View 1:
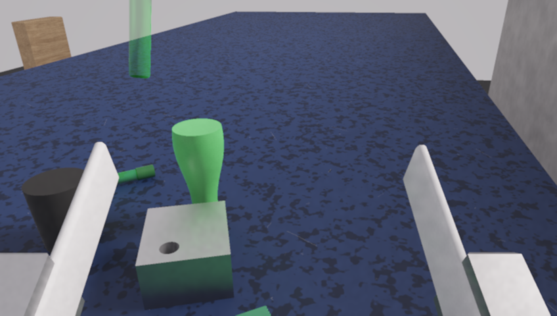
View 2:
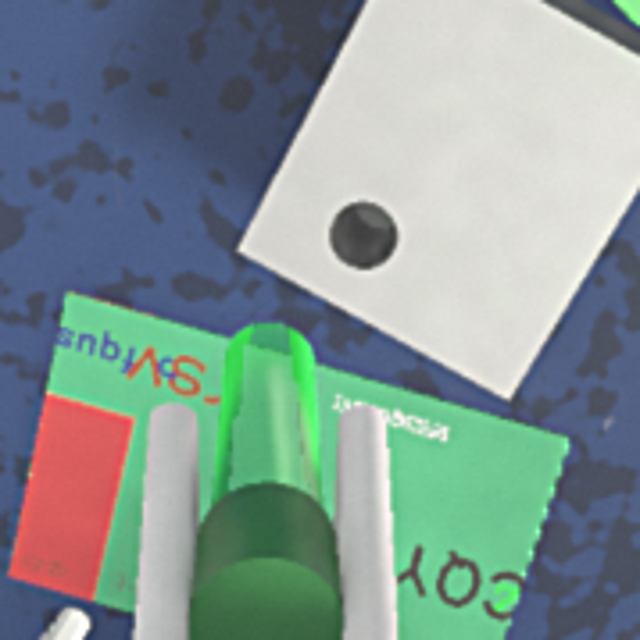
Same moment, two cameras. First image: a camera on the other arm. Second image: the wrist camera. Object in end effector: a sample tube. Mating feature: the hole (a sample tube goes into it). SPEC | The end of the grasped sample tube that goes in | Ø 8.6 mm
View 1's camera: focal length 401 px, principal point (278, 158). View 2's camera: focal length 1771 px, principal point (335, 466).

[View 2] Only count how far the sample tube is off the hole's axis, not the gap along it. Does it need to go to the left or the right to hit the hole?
left
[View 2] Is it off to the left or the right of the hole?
right
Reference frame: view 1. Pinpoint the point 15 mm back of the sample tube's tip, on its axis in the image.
(139, 40)
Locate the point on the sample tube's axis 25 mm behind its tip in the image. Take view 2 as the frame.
(267, 451)
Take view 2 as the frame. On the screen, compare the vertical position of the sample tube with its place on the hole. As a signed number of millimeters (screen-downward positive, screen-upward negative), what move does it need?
+8 mm
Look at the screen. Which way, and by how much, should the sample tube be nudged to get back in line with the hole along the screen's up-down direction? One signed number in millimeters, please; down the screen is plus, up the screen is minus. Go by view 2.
+8 mm
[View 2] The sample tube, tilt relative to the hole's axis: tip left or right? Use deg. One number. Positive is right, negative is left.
-10
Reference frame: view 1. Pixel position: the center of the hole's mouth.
(169, 247)
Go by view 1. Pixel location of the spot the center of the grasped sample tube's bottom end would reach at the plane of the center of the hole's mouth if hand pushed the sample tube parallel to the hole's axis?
(166, 239)
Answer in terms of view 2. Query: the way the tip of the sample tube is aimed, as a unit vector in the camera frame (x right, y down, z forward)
[-0.03, -0.35, 0.94]
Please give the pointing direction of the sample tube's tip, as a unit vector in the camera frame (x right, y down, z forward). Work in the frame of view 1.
[-0.12, 0.94, 0.32]
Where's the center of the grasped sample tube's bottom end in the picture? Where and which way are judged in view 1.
(139, 76)
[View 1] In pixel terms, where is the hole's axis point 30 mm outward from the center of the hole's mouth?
(161, 196)
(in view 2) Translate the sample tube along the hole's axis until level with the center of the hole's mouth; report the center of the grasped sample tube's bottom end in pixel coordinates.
(375, 182)
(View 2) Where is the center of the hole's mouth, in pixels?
(363, 236)
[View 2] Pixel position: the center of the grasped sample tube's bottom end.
(268, 362)
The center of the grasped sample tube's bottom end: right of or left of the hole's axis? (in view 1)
Left
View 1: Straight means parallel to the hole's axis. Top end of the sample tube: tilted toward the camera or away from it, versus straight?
Away
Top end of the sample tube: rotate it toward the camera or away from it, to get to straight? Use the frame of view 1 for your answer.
Toward
